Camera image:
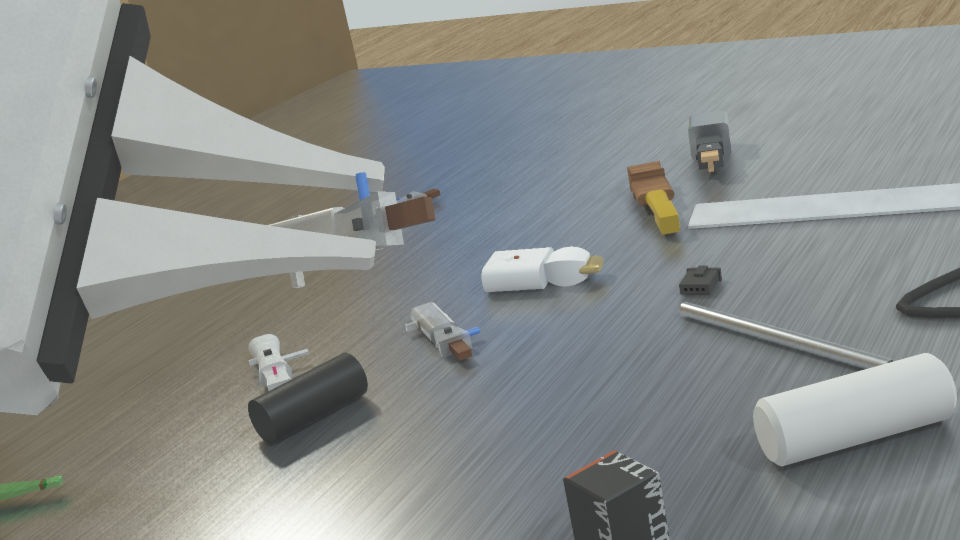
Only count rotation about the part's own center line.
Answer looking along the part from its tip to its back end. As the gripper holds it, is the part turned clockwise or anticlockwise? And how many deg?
anticlockwise, 25°
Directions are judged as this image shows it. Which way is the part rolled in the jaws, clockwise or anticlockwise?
anticlockwise
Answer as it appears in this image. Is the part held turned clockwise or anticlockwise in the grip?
anticlockwise
